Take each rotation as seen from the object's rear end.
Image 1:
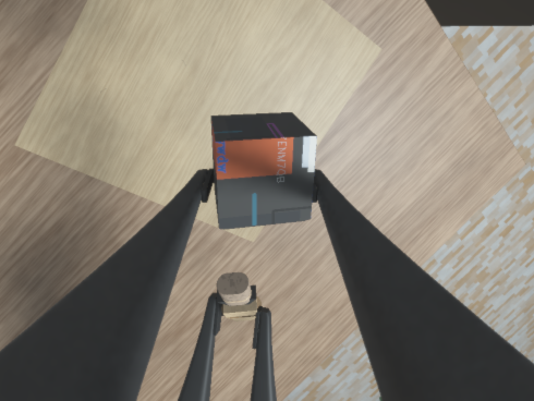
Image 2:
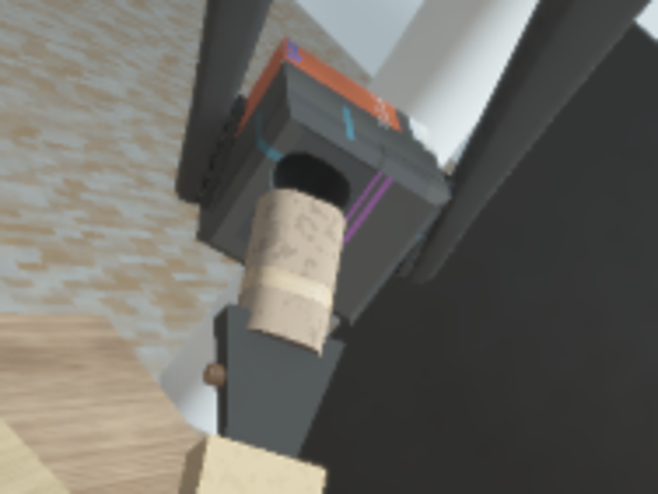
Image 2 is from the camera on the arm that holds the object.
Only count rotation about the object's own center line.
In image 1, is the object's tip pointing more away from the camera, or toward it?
toward
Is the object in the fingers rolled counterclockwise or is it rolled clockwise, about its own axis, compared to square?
clockwise
